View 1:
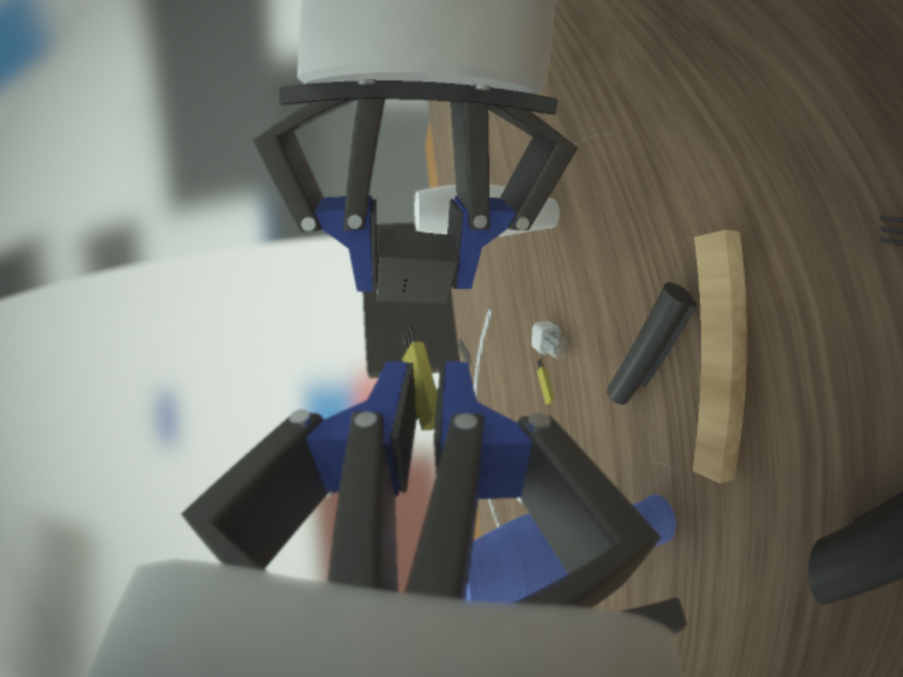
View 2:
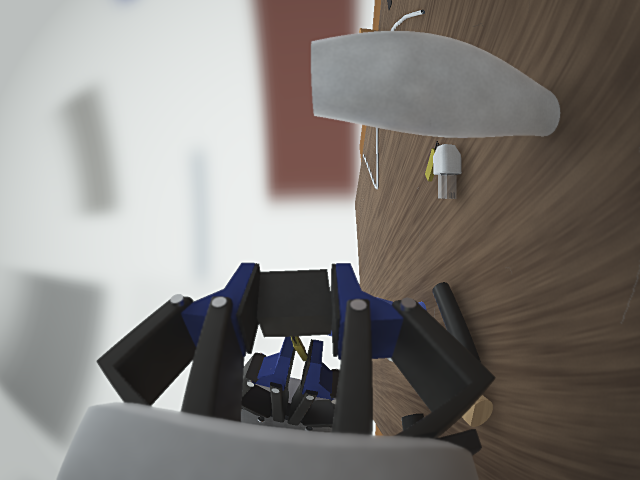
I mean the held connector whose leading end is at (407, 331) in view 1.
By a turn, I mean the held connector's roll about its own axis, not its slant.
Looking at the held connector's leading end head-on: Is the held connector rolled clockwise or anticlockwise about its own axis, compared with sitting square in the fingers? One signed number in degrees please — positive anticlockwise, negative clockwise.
+28
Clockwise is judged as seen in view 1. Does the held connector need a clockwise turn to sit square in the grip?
no
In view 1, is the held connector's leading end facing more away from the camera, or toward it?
away
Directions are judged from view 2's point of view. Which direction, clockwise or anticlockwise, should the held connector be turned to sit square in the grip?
clockwise
